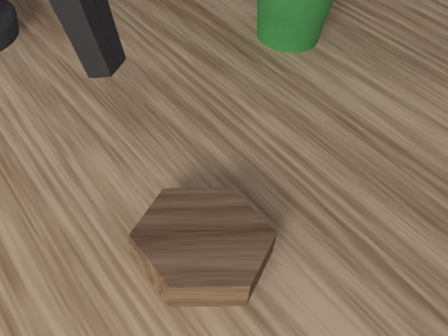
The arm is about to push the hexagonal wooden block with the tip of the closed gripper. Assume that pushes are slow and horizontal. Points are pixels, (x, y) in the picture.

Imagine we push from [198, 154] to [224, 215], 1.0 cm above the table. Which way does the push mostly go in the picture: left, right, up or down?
down

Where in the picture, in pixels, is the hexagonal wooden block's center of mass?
[202, 243]

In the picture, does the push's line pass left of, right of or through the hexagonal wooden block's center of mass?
Right of it

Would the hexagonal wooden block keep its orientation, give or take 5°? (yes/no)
no
